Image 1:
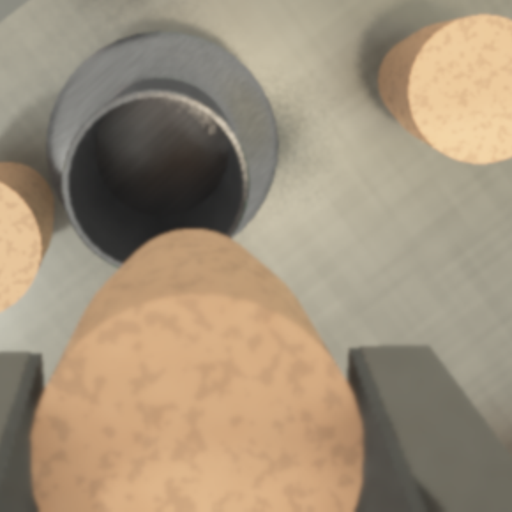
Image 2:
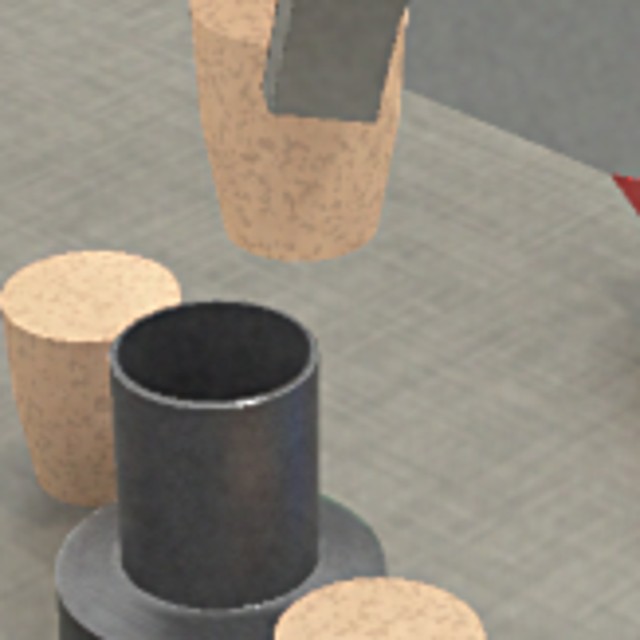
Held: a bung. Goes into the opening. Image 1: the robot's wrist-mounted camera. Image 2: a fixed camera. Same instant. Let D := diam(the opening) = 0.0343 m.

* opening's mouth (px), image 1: (155, 184)
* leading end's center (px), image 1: (192, 306)
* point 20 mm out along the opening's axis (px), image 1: (151, 209)
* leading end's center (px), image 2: (301, 223)
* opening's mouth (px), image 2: (213, 350)
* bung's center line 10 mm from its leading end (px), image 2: (300, 171)
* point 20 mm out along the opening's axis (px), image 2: (210, 249)
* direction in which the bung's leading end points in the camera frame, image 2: [0.02, 0.78, 0.62]
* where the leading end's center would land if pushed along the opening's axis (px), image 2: (302, 323)
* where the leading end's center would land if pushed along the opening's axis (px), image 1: (190, 267)
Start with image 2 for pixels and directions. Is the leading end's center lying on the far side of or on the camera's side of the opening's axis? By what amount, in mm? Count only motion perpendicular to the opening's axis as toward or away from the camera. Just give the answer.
9 mm to the far side
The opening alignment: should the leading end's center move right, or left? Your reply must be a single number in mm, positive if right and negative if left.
-16
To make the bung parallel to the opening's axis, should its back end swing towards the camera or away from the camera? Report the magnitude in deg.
0°
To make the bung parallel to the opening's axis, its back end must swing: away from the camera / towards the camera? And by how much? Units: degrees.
0°
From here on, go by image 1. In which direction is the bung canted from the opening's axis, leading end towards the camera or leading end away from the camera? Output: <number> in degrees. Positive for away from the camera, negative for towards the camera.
0
